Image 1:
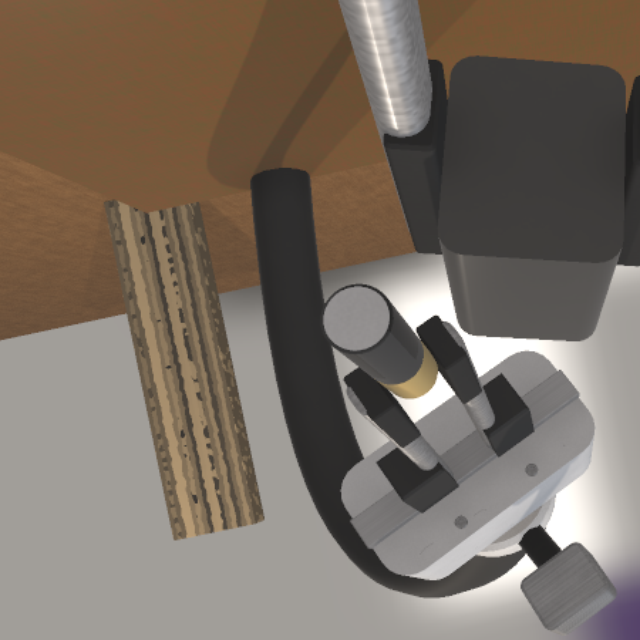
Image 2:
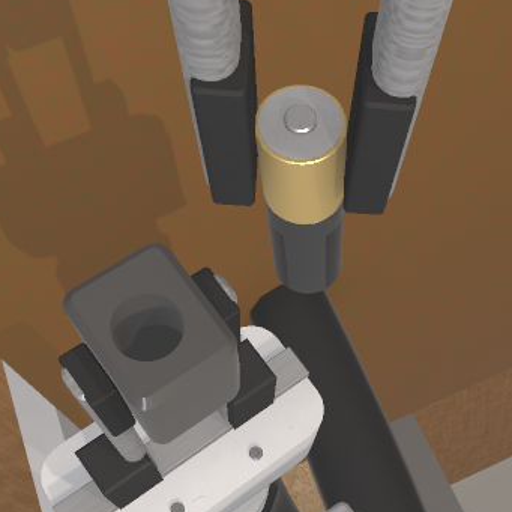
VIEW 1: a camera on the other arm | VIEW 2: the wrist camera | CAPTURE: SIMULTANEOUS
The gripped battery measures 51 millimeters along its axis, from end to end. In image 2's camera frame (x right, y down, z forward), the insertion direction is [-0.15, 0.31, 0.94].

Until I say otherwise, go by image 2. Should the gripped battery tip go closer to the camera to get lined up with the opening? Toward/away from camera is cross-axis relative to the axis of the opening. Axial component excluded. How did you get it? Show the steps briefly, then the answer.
Image 2: tip at (307, 263), opening at (147, 326)
Image 1: tip at (356, 318), opening at (536, 268)
Let g be the gap along the axis, d the offset away from image 2's camera, and s the offset to the right in image 2
s ≈ 34.2 mm
In image 2 it looks 2.6 mm out along the axis: 0.36 g + 0.9 d - 0.26 s = 2.6
In image 1 it looks 12.3 mm out along the axis: 0.4 g - 0.77 d + 0.5 s = 12.3
Solving: g = 7.1 mm, d = 9.9 mm
=> Yes
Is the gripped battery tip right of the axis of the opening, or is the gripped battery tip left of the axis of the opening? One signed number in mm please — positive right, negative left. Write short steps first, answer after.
Tip at (307, 263), opening at (147, 326)
Gap along the axis ≈ 7.0 mm
Pushed straight in, it lands at (305, 276)
Its miss has a component of 160.8 px right
Scale that way ≈ 4.7 px/mm
Offset = 160.8 / 4.7 = 34.2 mm
=> 34.2
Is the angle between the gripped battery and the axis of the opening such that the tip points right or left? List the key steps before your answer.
Tip at (307, 263)
50 mm back along its center line: (300, 122)
If it were straight, that would be at (332, 126)
The difference has a component of 30.8 px left
At about 6.51 px/mm, that's 30.8 / 6.51 = 4.7 mm
Its rear end leans asin(4.7 / 50) = 5° that way, so its tip points right
=> Right
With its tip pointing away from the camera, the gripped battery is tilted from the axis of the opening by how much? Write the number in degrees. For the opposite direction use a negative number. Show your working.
Tip at (307, 263)
50 mm back along its center line: (300, 122)
If it were straight, that would be at (332, 126)
The difference has a component of 5.1 px farther from the camera
At about 5.69 px/mm, that's 5.1 / 5.69 = 0.9 mm
Its rear end leans asin(0.9 / 50) = 1° that way, so its tip points closer to the camera
=> -1
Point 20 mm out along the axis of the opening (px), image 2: (134, 290)
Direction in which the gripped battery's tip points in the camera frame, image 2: [-0.05, 0.32, 0.95]
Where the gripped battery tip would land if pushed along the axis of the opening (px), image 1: (348, 305)
